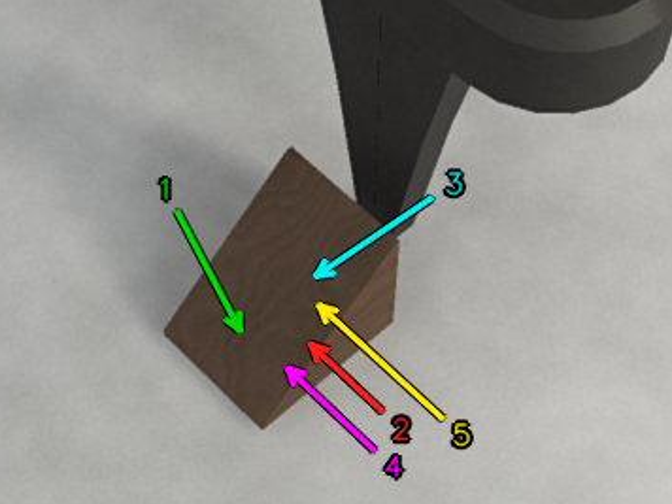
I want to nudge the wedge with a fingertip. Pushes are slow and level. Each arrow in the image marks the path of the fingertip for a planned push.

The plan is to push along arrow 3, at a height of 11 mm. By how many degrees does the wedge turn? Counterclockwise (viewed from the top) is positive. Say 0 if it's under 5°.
0
